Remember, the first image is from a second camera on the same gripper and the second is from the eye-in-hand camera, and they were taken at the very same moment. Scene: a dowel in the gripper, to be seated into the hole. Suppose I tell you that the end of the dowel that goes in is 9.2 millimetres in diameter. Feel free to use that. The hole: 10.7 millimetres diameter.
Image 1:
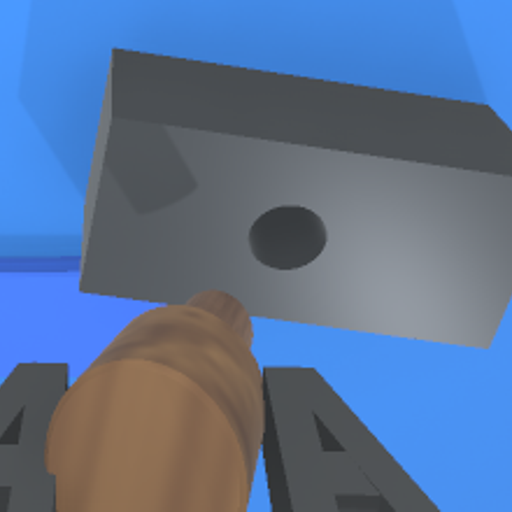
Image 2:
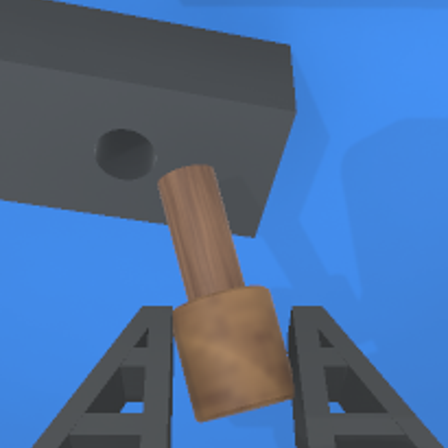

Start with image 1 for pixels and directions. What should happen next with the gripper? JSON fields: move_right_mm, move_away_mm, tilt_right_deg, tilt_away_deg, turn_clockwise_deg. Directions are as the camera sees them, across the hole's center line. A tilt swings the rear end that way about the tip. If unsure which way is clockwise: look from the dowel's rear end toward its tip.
{"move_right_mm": 11.7, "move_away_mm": -1.9, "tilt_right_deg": 9, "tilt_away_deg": 32, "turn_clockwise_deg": 0}
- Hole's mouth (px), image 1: [287, 238]
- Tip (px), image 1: [215, 329]
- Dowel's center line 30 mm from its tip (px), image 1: [162, 431]
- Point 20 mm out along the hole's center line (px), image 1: [326, 361]
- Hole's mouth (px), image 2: [125, 155]
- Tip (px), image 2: [185, 177]
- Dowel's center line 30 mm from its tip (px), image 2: [234, 360]
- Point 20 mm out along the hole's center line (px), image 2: [113, 236]
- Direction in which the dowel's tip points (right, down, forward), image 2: [-0.25, -0.96, 0.11]
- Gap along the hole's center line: 11.2 mm
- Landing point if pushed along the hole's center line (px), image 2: [188, 134]
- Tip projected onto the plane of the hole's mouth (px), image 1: [205, 265]

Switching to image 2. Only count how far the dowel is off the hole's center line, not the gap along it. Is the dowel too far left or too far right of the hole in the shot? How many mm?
Right, 10.3 mm
